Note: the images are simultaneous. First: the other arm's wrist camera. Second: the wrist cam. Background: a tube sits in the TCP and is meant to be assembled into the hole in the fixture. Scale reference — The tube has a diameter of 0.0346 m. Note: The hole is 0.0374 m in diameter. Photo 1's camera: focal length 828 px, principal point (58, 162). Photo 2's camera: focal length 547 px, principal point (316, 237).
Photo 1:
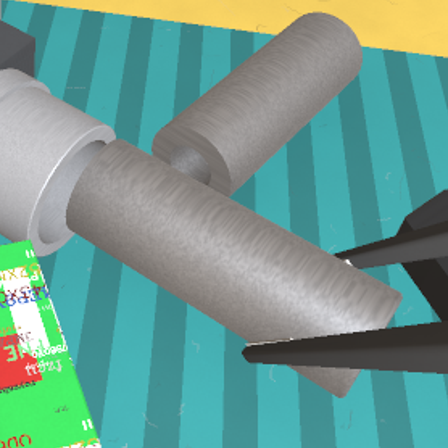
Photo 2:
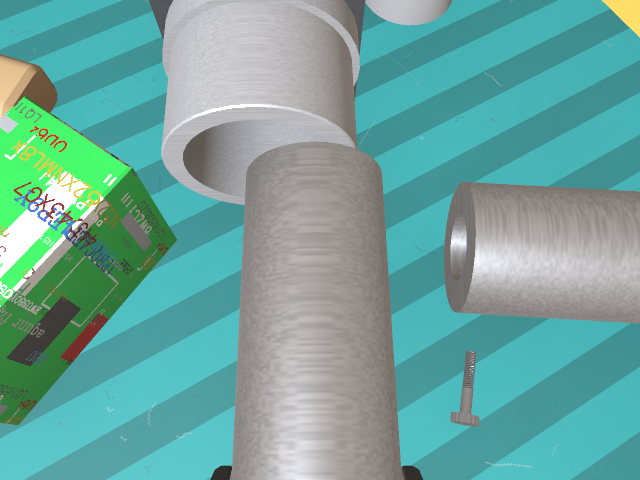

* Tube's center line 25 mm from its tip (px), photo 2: (314, 271)
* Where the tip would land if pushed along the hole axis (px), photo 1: (96, 184)
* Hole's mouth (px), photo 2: (261, 164)
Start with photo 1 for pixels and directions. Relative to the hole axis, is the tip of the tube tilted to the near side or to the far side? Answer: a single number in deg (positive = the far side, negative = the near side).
+1
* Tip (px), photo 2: (314, 179)
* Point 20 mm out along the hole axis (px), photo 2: (260, 240)
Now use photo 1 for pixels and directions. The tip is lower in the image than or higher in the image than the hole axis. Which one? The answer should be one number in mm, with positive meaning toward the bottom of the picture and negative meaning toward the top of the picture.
-6
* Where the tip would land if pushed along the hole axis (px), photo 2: (314, 177)
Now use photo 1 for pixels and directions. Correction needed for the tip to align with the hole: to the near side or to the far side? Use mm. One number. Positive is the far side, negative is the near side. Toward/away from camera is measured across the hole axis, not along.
-14
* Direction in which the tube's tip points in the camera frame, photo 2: [-0.01, -0.92, 0.40]
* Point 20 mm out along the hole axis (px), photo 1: (127, 223)
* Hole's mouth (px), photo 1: (74, 192)
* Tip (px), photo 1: (97, 185)
